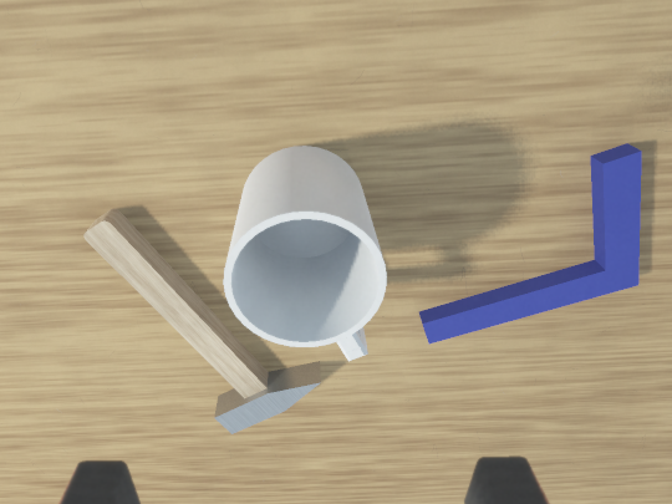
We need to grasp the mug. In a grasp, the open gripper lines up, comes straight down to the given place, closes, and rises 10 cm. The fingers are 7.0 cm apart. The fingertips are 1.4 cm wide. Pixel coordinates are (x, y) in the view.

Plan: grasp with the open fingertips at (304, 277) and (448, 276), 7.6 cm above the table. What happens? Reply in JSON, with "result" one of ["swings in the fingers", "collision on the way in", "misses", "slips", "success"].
{"result": "success"}
